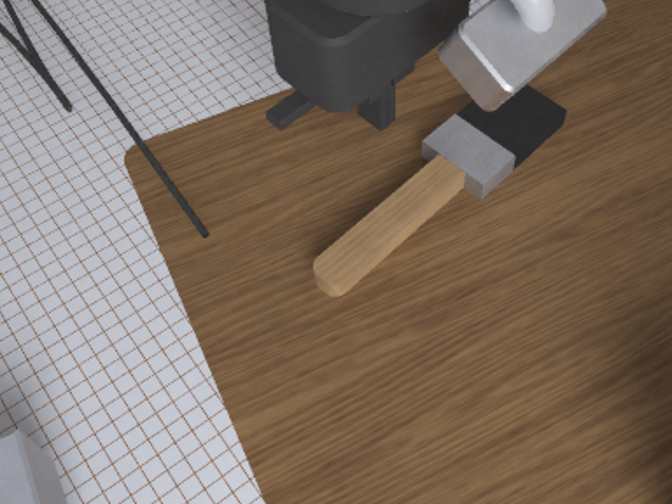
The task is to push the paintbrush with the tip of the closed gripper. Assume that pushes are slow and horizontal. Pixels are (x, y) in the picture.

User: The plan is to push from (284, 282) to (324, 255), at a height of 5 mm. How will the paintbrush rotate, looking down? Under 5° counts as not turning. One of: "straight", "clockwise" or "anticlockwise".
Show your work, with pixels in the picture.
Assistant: In the picture, it goes mostly right.
The center of mass is at (455, 167).
The push's line passes through the center of mass.
Pushing right, through the center of mass, slides it with almost no turn.
Answer: straight
